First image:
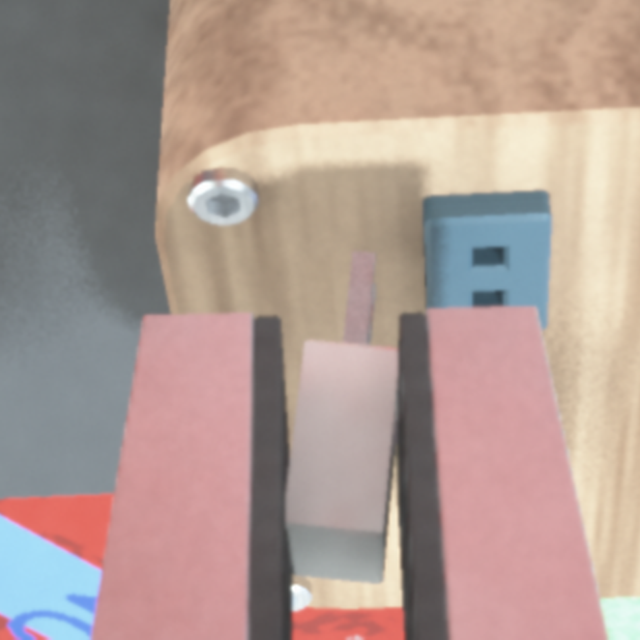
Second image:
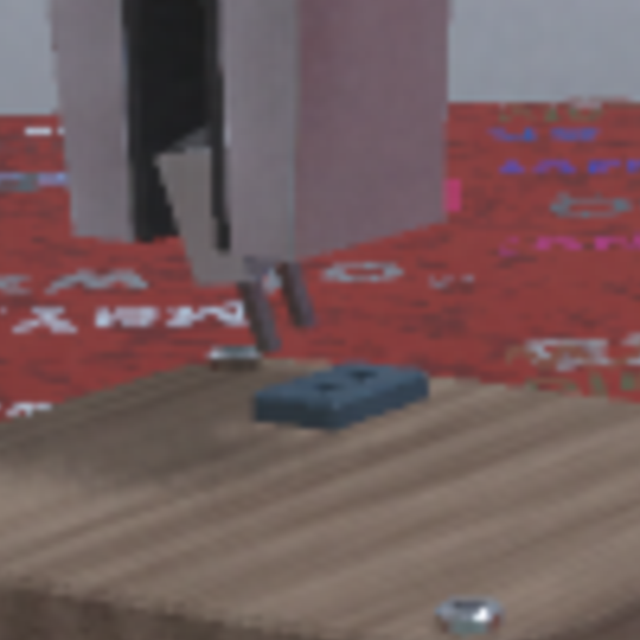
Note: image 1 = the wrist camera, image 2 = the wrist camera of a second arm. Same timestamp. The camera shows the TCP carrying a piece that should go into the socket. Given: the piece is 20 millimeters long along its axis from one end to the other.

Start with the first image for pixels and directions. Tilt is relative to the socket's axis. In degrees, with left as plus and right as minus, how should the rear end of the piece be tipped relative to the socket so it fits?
-8.2°
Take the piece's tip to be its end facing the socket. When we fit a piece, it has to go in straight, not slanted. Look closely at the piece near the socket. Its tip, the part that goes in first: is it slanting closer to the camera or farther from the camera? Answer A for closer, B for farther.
A
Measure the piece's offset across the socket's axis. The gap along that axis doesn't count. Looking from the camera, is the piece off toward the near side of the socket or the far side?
Near side
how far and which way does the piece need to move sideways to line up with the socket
8.5 mm right
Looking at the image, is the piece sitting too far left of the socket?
Yes
